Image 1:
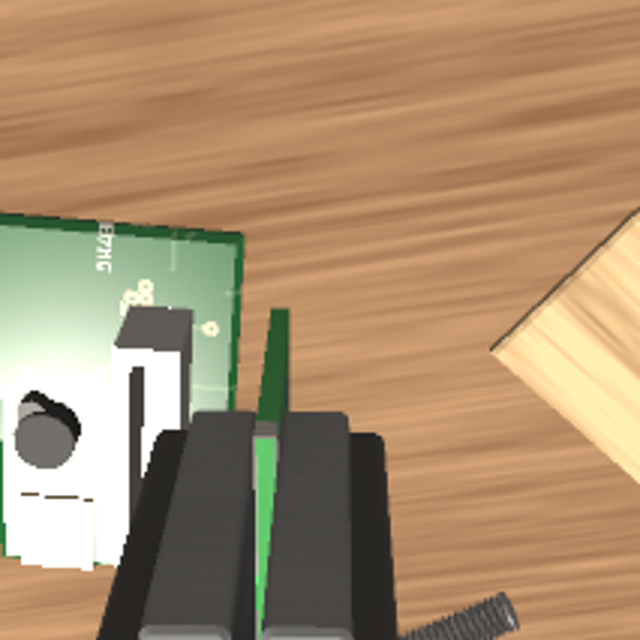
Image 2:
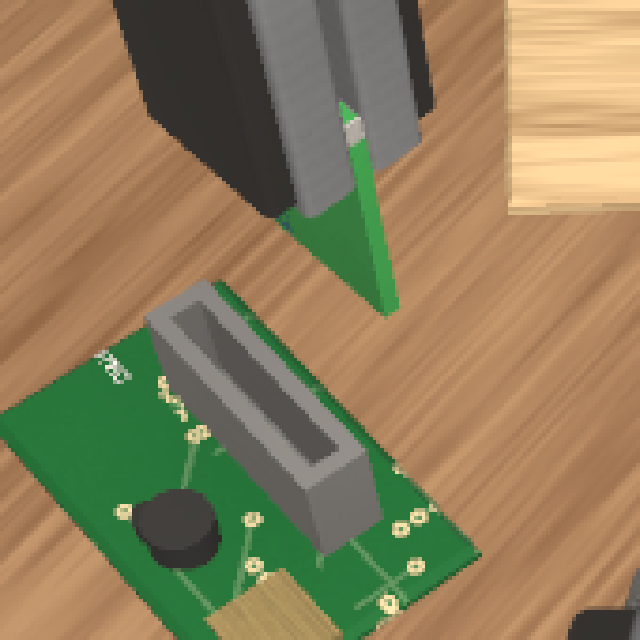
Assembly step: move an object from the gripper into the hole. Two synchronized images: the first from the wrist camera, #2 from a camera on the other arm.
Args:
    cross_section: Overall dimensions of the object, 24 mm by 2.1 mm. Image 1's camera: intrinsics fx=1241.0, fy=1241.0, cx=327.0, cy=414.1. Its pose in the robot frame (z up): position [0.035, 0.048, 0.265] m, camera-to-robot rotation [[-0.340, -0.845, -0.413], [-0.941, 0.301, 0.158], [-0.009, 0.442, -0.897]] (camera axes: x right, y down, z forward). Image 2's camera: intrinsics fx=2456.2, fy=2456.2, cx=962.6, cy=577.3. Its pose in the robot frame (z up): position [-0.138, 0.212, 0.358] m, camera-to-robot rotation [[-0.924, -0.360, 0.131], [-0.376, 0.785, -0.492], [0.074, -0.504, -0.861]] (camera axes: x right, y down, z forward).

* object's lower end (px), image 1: [281, 403]
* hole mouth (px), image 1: [144, 463]
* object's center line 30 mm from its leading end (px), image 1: [267, 539]
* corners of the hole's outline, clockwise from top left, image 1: [130, 365], [162, 367], [157, 554], [127, 552]
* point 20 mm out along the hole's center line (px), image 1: [117, 553]
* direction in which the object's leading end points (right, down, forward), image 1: [0.01, -0.44, 0.90]
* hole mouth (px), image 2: [253, 382]
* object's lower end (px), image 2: [322, 252]
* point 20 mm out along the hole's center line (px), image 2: [219, 269]
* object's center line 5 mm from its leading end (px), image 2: [315, 224]
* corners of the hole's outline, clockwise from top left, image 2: [170, 317], [199, 299], [339, 448], [310, 467]
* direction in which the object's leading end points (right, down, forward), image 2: [-0.07, 0.50, 0.86]
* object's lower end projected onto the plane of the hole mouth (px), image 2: [322, 253]
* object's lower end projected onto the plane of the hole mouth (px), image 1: [281, 402]

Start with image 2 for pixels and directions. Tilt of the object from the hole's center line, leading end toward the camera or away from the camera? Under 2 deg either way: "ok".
ok

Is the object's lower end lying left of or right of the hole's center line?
right

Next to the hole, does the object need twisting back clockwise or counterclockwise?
clockwise

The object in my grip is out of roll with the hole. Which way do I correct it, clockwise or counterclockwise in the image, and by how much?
Clockwise, by 4°.

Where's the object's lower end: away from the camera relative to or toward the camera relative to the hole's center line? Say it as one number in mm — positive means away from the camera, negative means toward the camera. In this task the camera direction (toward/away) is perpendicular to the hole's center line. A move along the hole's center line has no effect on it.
15

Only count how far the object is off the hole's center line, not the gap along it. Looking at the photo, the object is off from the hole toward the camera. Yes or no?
No
